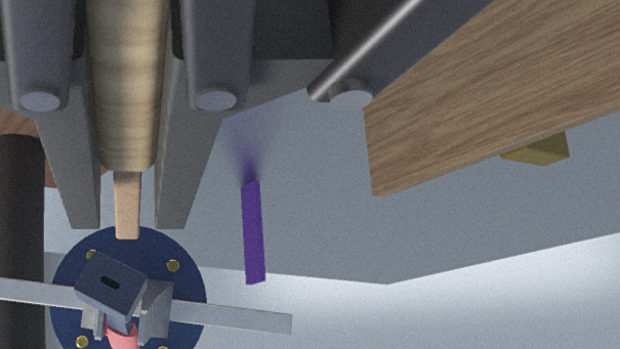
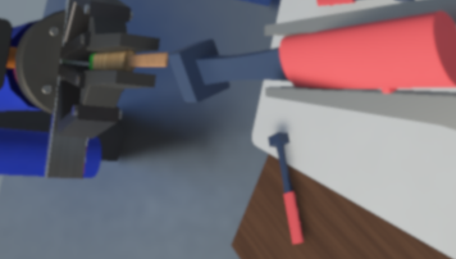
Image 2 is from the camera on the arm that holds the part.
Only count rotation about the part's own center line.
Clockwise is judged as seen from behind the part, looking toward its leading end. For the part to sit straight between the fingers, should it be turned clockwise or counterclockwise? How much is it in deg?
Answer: 20.7° clockwise
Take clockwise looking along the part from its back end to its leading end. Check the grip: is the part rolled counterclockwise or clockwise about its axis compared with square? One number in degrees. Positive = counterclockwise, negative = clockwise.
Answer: 20.7
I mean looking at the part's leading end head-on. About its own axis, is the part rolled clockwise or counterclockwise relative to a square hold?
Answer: clockwise
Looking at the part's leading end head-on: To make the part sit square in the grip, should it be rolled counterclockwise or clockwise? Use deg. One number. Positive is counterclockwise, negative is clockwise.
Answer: 20.7
